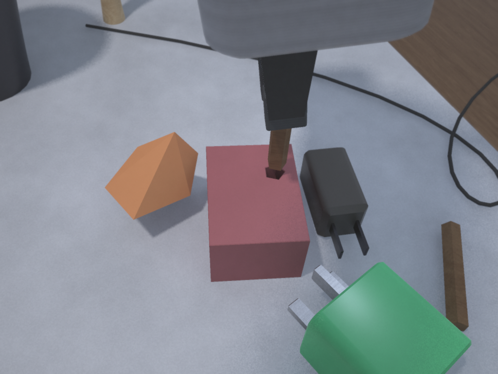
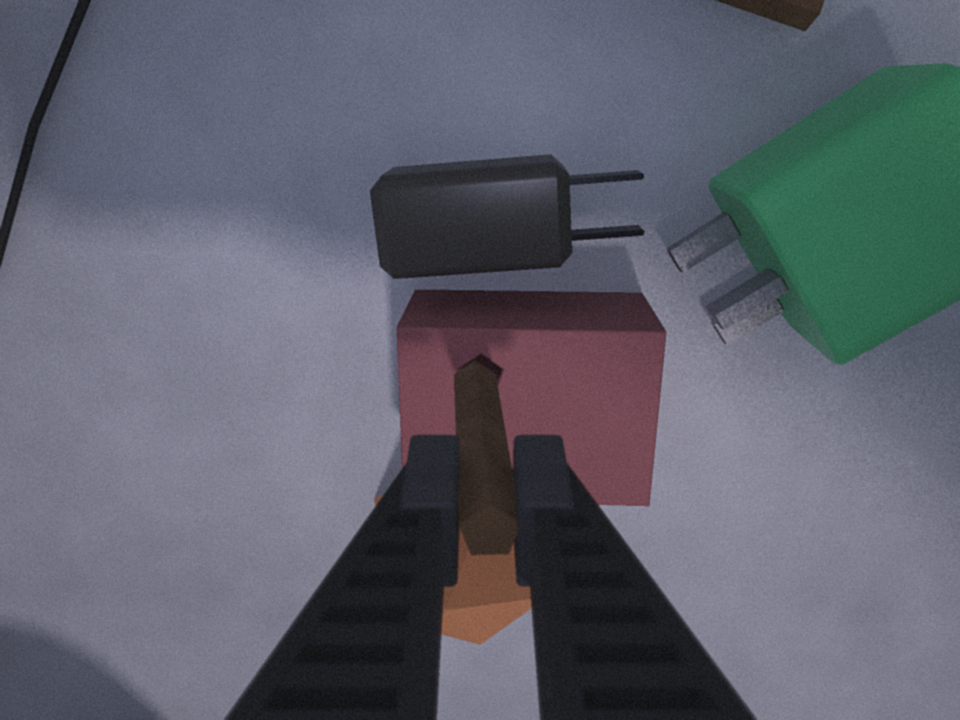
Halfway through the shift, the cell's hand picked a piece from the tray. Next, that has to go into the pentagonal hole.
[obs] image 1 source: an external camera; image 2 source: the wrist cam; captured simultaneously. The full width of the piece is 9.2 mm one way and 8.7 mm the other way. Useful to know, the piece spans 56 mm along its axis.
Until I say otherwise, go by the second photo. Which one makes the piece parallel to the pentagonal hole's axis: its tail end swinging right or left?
Left
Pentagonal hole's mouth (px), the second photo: (481, 375)
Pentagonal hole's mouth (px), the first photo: (274, 171)
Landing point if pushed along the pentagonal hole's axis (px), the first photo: (275, 169)
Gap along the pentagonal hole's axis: 5 mm
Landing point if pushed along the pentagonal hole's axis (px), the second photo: (475, 372)
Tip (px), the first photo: (276, 163)
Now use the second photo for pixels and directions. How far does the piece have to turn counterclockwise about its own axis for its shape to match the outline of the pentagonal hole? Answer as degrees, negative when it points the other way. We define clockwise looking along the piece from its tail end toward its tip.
0.0
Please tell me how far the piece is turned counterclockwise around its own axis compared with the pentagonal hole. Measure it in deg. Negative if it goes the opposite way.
0.0
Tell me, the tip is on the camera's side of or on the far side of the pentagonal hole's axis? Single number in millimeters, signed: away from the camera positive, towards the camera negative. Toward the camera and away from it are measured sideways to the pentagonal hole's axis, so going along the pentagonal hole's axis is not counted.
-1
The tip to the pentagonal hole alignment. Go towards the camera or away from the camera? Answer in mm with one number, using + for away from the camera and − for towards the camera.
1
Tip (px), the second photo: (474, 380)
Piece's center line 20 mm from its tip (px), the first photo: (279, 136)
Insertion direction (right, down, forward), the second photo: [0.04, -0.35, 0.94]
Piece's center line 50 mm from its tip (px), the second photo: (487, 508)
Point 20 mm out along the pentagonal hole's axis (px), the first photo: (277, 142)
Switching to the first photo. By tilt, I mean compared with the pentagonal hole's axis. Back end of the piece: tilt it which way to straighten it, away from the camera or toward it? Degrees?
Away from the camera, 5.3°
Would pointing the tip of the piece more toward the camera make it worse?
No
